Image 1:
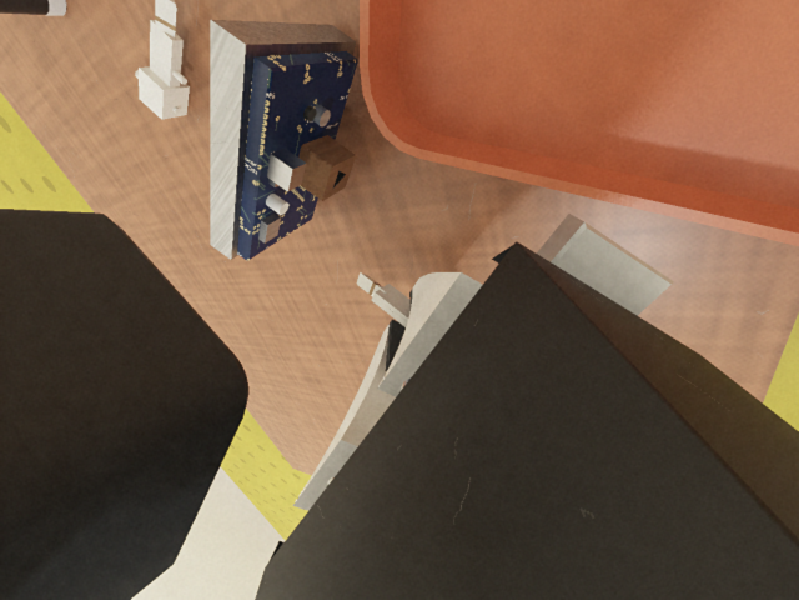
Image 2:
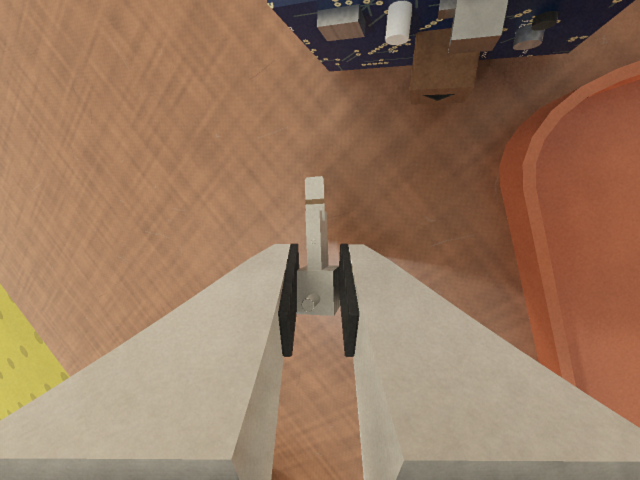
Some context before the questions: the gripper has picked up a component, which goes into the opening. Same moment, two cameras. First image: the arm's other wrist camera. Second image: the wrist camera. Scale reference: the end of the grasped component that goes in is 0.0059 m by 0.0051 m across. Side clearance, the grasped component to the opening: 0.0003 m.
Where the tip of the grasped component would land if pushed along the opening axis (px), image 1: (317, 245)
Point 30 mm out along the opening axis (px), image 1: (413, 231)
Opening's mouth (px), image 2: (438, 96)
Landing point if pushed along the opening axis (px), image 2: (318, 101)
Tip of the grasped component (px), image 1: (360, 276)
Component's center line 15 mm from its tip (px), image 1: (389, 298)
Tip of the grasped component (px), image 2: (315, 177)
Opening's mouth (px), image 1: (339, 178)
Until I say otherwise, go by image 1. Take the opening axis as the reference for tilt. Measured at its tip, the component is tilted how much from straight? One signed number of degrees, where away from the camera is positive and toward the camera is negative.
+14°
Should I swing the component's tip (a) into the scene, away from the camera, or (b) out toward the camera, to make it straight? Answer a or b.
b
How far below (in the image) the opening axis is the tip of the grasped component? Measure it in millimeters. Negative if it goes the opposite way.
+24.3
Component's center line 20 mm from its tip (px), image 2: (317, 242)
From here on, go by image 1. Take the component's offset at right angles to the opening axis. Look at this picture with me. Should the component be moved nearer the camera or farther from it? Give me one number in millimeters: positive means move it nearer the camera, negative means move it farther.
+20.7 mm
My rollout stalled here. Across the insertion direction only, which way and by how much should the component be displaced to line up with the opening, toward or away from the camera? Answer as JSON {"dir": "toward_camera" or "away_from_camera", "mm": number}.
{"dir": "toward_camera", "mm": 20.7}
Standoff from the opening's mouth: 21.4 mm
